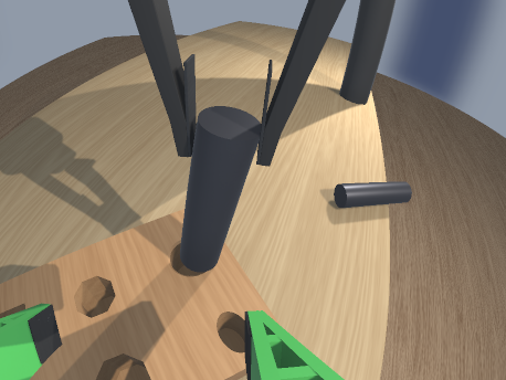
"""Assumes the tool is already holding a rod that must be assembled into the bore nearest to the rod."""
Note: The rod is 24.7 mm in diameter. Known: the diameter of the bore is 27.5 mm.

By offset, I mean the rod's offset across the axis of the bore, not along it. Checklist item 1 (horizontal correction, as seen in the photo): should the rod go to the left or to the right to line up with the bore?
Left
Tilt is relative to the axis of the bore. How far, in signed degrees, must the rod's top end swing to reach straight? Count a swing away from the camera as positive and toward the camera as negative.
+3°
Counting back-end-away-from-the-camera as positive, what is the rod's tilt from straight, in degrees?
-3 degrees
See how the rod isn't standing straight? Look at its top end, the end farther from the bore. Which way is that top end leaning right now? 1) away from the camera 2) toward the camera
2
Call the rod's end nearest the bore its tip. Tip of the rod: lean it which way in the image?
Right
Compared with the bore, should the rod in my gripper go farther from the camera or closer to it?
It should go farther from the camera.
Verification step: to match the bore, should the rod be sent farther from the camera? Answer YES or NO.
YES
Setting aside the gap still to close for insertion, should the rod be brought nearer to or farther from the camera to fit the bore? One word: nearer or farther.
farther
